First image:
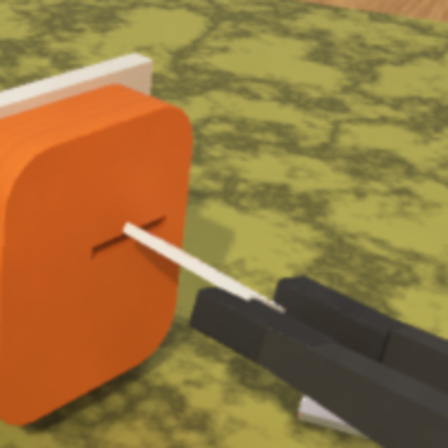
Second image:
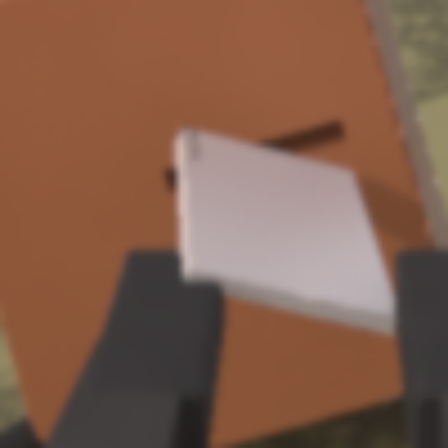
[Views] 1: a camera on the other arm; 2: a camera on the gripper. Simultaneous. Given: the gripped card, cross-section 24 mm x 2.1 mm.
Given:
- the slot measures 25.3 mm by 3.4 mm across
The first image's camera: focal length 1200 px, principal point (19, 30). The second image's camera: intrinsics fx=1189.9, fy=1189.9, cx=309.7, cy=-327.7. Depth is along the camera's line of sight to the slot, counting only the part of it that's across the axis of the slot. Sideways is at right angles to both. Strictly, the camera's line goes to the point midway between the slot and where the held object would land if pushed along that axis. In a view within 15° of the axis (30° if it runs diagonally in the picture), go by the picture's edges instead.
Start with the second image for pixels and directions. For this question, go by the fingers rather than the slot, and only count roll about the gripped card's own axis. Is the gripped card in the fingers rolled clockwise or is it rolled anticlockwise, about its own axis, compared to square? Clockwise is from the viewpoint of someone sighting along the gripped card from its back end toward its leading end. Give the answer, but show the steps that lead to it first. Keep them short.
Across its leading end, its midline runs from (179, 133) to (348, 177)
Square in the fingers, that would run from (174, 161) to (353, 150)
So it's rolled about 19° clockwise
Answer: Clockwise
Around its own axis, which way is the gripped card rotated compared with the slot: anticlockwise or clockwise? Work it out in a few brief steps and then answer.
Across its leading end, its midline runs from (179, 133) to (348, 177)
Matched to the slot, that would run from (178, 185) to (350, 127)
So it's rolled about 34° clockwise
Answer: Clockwise
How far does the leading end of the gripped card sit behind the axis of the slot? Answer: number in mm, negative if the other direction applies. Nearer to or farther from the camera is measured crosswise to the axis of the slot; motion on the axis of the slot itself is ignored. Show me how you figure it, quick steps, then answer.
The second image: leading end at (265, 155), slot at (255, 156)
The first image: leading end at (145, 236), slot at (130, 237)
Let g be the gap along the axis, d the offset away from the second image's camera, and s the offset to the right in the second image
s ≈ 1.3 mm
In the second image it looks -0.2 mm out along the axis: 0.38 g + 0.93 d - 0.01 s = -0.2
In the first image it looks 3.1 mm out along the axis: 0.82 g + 0.13 d + 0.55 s = 3.1
Solving: g = 3.1 mm, d = -1.5 mm
Answer: -1.5
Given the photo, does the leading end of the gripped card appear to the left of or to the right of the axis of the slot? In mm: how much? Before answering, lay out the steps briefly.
Leading end at (265, 155), slot at (255, 156)
Gap along the axis ≈ 3.1 mm
Pushed straight in, it lands at (265, 146)
Its miss has a component of 9.6 px to the right
Scale that way ≈ 7.35 px/mm
Offset = 9.6 / 7.35 = 1.3 mm
Answer: Right, 1.3 mm
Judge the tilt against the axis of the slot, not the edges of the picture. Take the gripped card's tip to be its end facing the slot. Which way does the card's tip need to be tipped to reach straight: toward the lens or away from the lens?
Away from the lens, by 4°.
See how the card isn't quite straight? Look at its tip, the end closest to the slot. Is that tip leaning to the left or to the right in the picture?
Left
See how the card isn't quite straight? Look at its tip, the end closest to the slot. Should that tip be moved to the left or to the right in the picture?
Right
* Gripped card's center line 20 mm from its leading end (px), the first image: (219, 279)
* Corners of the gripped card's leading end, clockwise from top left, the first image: (126, 222), (167, 242), (163, 250), (122, 230)
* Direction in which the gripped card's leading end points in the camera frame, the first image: [-0.74, -0.36, 0.57]
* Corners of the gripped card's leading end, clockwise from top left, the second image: (181, 126), (351, 170), (346, 184), (176, 141)
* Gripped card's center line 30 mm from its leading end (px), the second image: (291, 291)
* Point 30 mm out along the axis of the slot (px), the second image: (242, 265)
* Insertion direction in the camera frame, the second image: [0.00, 0.00, 1.00]
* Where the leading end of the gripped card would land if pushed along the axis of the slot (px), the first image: (135, 231)
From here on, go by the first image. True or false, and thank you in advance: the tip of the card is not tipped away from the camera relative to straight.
True
